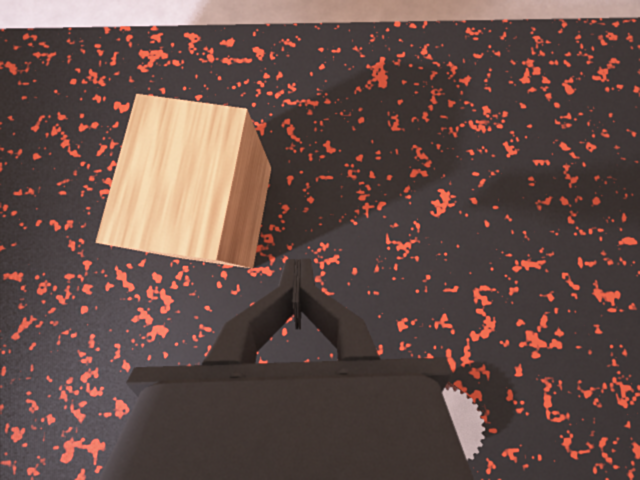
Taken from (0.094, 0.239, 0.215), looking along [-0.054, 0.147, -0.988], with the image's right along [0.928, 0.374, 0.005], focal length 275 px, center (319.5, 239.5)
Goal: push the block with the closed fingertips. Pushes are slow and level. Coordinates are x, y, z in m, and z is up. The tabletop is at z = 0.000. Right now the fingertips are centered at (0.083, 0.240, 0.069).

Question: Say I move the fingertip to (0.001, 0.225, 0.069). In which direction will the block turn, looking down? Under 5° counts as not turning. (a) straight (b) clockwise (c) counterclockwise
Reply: b
